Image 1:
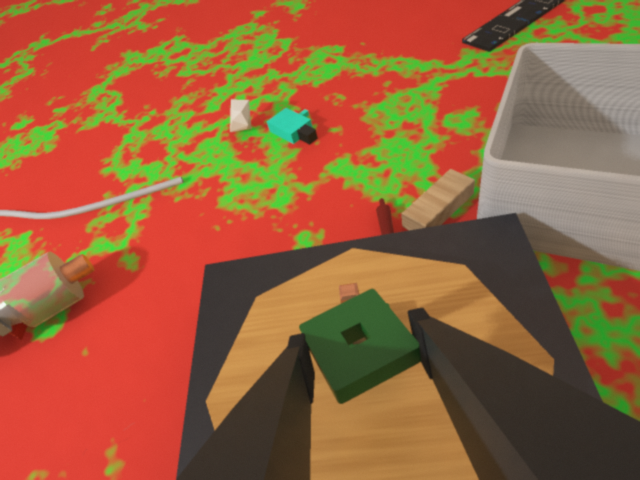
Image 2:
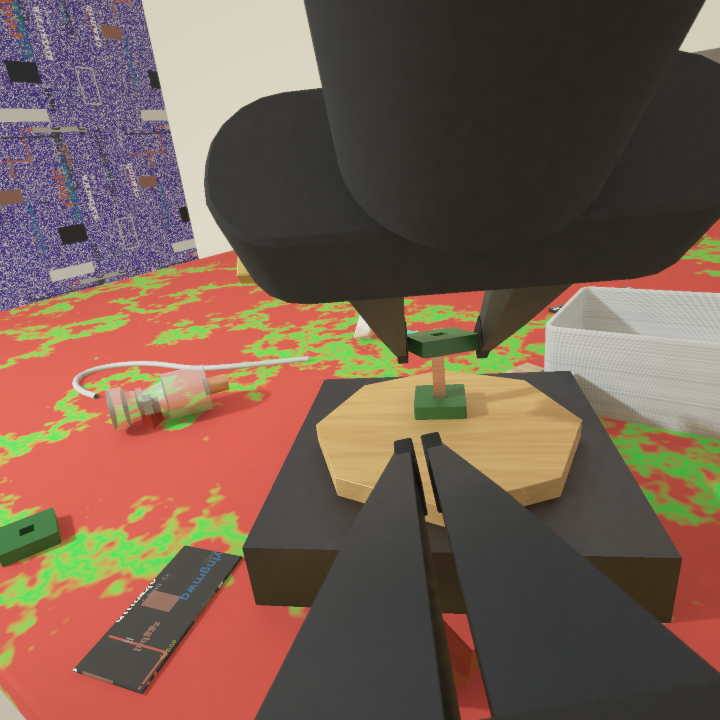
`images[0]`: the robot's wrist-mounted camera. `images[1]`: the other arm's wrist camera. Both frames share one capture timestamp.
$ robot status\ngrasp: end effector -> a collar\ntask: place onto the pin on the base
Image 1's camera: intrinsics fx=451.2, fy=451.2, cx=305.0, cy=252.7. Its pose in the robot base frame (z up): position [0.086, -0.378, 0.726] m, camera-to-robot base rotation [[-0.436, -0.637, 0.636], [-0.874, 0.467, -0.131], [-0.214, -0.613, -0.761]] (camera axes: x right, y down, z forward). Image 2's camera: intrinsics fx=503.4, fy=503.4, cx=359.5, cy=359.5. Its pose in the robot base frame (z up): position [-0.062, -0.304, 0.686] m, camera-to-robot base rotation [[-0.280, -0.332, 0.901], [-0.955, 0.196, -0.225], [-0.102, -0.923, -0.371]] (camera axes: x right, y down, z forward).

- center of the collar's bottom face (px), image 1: (359, 349)
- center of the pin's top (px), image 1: (348, 290)
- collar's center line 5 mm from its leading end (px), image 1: (357, 340)
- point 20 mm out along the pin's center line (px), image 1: (339, 255)
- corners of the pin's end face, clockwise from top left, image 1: (341, 285), (354, 283), (355, 294), (342, 296)
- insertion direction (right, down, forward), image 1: [0.21, 0.61, 0.76]
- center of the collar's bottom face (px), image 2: (440, 349)
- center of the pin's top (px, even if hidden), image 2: (437, 337)
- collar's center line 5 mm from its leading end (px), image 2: (439, 339)
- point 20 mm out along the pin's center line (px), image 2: (435, 301)
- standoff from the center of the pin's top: 2.9 mm
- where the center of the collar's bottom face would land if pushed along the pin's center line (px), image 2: (440, 355)
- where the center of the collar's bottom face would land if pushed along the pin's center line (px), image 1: (360, 353)
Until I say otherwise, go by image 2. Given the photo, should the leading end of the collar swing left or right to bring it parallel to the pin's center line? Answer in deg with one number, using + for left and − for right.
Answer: 2
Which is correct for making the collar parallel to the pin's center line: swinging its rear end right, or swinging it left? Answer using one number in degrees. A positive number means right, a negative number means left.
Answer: 2
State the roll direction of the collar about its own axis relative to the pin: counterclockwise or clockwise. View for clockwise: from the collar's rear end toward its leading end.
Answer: counterclockwise
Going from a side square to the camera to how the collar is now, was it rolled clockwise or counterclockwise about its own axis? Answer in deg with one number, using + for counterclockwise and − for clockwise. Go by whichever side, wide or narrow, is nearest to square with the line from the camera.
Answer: 22
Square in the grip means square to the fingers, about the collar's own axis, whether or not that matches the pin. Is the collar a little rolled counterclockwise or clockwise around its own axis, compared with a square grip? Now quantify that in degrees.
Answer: 18° counterclockwise
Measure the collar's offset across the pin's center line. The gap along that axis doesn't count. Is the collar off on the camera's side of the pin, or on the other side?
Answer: the camera's side
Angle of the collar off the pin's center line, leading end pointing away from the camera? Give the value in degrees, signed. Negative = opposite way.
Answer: -10
